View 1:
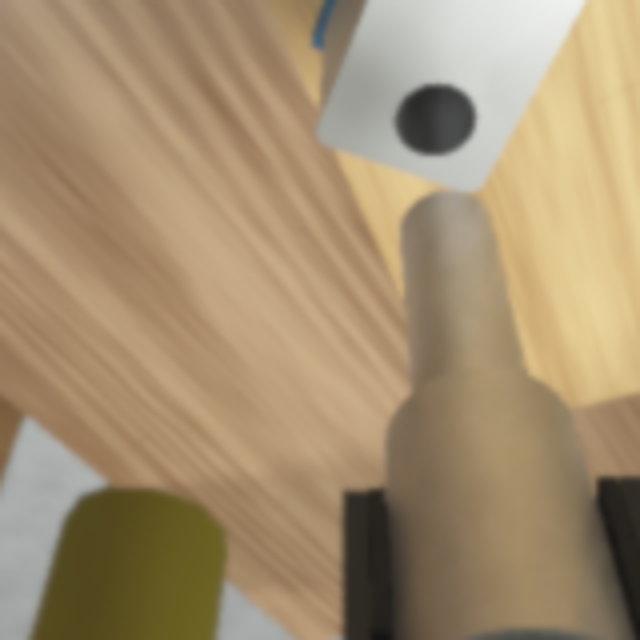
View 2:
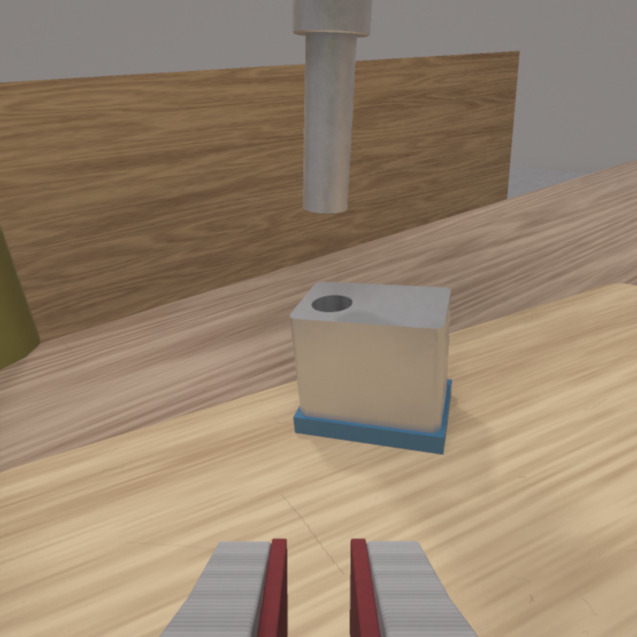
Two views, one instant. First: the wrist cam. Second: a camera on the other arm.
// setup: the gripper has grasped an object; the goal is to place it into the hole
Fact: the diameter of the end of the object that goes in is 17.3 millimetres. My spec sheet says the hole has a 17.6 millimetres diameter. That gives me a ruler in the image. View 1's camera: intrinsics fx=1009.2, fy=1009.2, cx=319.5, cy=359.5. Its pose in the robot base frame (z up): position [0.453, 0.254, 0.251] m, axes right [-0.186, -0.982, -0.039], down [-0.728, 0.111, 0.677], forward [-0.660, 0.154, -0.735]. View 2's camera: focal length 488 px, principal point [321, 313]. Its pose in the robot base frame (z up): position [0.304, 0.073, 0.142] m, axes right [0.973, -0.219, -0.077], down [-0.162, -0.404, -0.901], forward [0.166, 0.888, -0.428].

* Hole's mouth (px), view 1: [435, 120]
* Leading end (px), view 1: [446, 231]
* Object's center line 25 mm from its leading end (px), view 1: [457, 306]
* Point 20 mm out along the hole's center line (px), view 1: [440, 171]
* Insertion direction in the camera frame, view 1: [0.04, -0.68, 0.73]
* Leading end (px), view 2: [325, 207]
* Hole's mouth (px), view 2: [332, 303]
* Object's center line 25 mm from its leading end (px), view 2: [327, 139]
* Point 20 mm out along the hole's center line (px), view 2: [328, 258]
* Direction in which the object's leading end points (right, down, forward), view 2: [-0.03, 0.90, 0.44]
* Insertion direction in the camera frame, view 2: [0.08, 0.90, 0.43]
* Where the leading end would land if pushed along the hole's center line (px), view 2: [332, 303]
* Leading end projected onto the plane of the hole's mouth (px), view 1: [436, 120]
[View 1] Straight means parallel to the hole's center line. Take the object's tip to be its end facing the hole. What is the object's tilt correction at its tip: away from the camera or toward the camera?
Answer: The tip needs 5.9° toward the camera.
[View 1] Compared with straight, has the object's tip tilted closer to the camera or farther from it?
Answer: Farther from the camera.
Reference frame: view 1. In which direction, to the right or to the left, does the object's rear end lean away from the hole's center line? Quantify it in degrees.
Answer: Right, 1.9°
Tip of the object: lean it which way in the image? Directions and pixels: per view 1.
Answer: Right
